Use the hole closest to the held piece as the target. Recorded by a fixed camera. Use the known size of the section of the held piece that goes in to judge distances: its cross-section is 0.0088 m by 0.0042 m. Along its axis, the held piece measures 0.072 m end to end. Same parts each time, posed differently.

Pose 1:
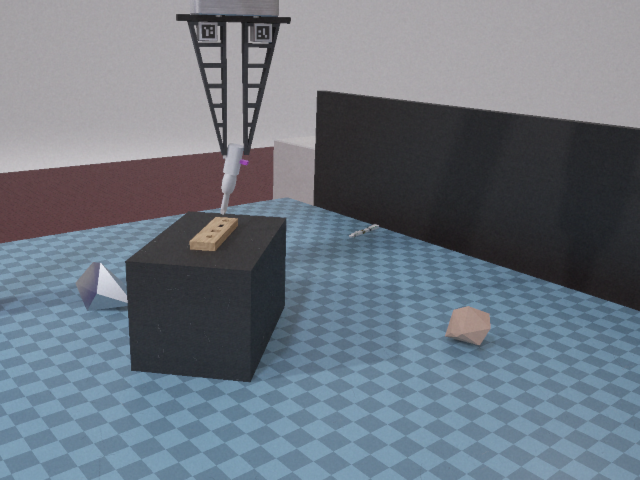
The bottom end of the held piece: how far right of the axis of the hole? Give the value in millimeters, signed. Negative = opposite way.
1.9

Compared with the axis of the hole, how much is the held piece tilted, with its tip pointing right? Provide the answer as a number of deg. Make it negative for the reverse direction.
-11

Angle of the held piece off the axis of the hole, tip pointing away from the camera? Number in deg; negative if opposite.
4

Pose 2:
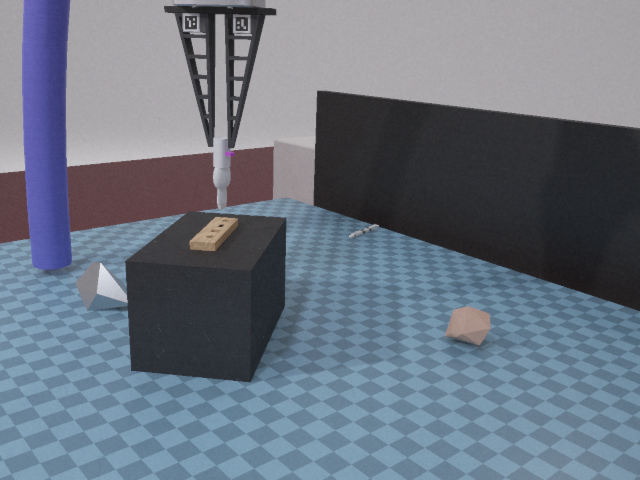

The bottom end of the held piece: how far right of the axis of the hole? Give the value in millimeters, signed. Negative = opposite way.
1.0

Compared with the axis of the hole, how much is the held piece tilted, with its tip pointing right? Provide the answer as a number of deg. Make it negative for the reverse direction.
0

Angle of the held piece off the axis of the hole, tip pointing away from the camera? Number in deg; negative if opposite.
0

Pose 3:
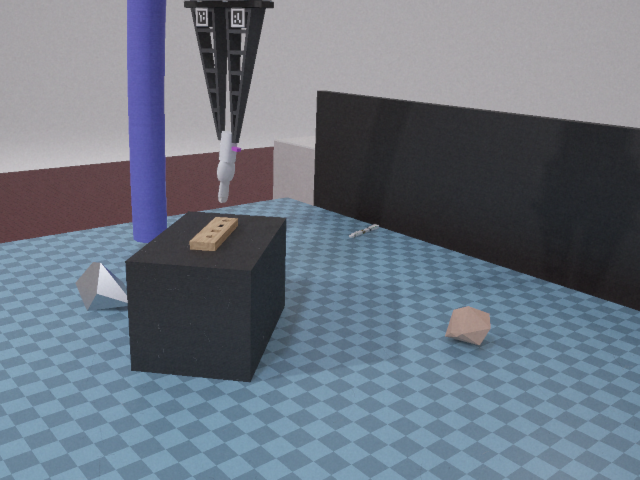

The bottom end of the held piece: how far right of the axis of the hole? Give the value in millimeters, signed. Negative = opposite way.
1.6

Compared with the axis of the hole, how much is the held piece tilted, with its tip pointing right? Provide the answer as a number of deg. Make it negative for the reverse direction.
-6

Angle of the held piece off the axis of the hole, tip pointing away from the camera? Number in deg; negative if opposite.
2

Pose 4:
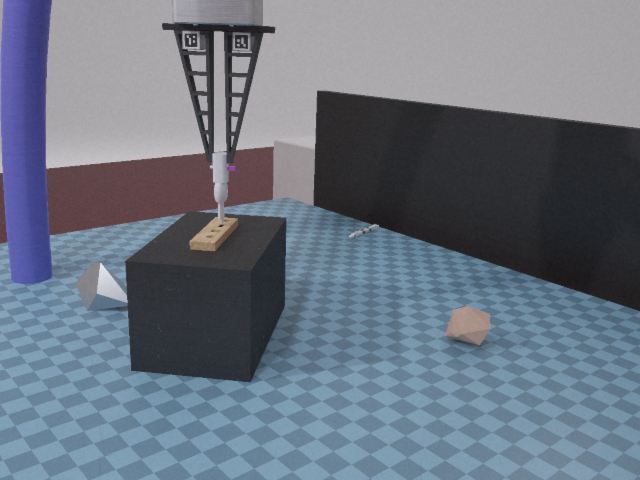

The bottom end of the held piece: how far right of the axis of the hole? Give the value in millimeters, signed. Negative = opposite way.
0.0

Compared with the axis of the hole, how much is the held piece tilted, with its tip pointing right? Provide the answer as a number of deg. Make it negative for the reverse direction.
0

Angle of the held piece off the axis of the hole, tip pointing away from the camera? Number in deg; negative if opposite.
0
